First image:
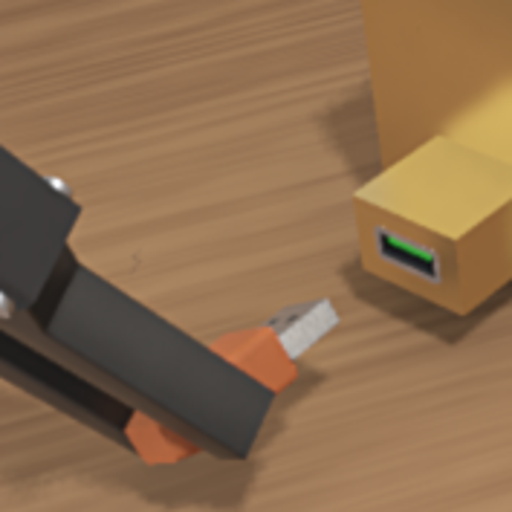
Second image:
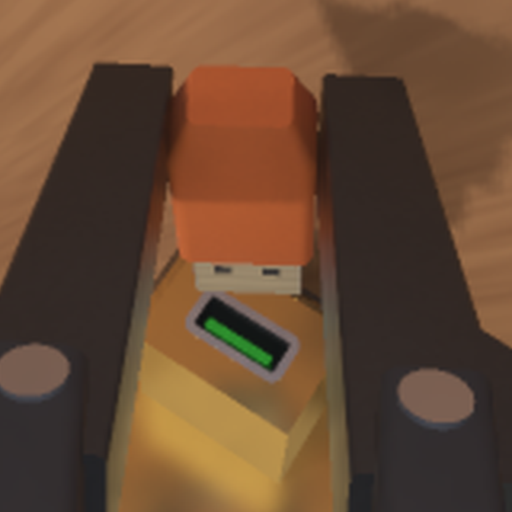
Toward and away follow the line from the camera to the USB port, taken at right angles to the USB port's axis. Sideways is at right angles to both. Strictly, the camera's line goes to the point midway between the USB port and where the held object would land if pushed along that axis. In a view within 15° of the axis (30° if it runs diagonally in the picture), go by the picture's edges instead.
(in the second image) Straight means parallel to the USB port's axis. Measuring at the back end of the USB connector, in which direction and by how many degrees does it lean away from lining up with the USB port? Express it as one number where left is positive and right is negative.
+3.0°
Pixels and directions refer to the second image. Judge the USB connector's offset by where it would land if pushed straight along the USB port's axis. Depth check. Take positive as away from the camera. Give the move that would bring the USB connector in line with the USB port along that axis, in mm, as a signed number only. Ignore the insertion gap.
+1.3
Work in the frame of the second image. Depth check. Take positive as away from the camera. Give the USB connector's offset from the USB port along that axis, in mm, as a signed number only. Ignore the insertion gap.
-1.3
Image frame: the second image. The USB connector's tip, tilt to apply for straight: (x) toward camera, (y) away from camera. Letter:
y
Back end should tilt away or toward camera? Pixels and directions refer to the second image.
toward
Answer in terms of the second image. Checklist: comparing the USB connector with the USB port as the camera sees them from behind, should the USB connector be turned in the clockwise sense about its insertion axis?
Yes
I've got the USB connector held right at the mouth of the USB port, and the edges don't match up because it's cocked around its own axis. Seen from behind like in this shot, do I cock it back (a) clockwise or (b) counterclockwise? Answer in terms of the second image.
a
